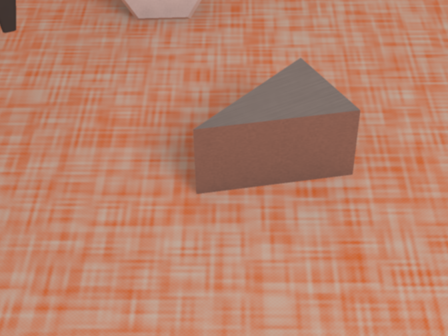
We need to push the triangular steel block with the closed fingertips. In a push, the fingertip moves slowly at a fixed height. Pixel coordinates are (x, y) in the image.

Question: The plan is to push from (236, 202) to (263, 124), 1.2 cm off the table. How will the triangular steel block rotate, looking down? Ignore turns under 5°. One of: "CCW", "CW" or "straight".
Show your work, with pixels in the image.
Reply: In the image, it goes mostly up.
The center of mass is at (284, 130). Projected to the push's height, it's at (283, 143).
The push's line passes left of the center of mass.
Pushing up, left of the center of mass, turns it clockwise.
Answer: CW
